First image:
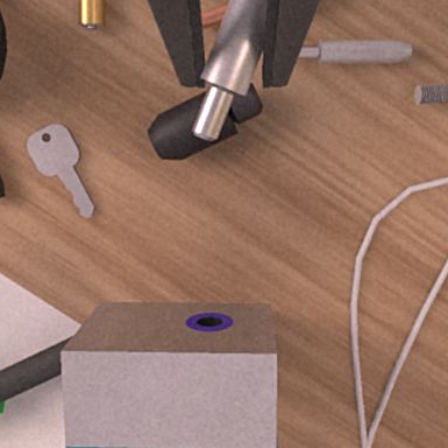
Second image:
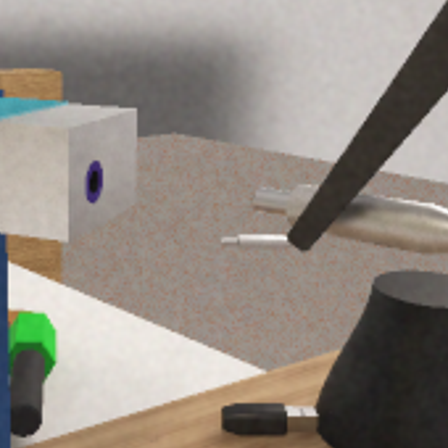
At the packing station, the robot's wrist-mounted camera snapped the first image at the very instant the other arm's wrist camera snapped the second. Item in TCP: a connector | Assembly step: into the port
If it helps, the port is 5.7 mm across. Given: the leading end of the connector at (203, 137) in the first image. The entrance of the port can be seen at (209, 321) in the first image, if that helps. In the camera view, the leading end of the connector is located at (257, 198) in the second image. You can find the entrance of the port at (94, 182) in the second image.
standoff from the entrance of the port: 39.7 mm
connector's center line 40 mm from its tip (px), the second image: (427, 229)
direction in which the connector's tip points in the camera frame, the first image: [-0.37, 0.91, 0.16]
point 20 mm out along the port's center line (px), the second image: (172, 190)
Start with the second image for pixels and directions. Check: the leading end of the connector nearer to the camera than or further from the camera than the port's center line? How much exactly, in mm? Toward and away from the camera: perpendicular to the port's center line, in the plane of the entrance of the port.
further, 1.1 mm
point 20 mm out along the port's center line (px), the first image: (209, 231)
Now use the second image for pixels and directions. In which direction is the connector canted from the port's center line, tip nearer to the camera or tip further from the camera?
further
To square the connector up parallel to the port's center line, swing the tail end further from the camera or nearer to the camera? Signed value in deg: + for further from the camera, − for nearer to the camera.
+22
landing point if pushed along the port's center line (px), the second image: (96, 181)
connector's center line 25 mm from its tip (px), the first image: (248, 20)
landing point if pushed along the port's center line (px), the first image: (204, 321)
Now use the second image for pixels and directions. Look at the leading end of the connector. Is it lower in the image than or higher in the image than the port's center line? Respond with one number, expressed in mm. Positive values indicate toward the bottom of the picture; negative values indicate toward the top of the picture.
-0.2
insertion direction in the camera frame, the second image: [-0.93, -0.12, 0.35]
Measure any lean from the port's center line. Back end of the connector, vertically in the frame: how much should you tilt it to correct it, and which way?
3°, up
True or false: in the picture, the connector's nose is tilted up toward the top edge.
True
